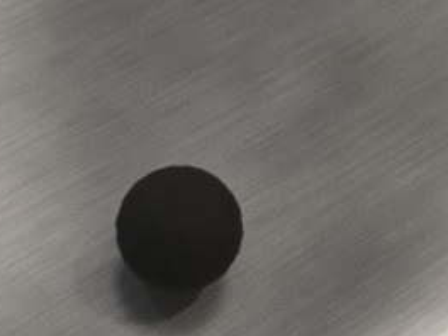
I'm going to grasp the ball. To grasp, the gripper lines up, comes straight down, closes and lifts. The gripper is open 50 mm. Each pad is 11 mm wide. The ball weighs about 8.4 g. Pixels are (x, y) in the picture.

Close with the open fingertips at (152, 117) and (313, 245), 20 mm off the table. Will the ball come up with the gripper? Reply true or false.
false
